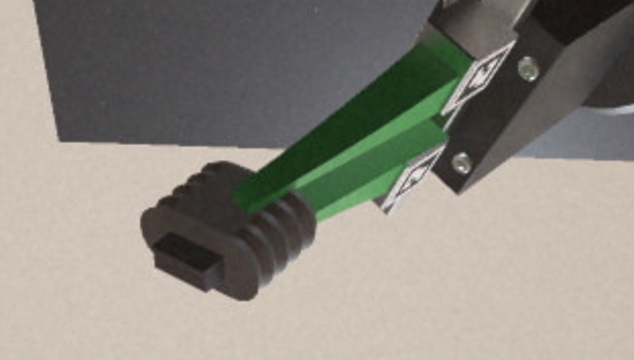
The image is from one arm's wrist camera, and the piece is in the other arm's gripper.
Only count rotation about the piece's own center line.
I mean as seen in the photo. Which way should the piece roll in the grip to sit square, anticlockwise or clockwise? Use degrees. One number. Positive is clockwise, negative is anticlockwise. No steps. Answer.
22.9
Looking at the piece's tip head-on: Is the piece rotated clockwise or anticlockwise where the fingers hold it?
Anticlockwise
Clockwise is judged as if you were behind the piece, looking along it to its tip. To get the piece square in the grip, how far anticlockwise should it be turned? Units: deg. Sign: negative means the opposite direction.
22.9
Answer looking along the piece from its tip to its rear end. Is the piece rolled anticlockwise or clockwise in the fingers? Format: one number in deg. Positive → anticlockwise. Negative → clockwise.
22.9
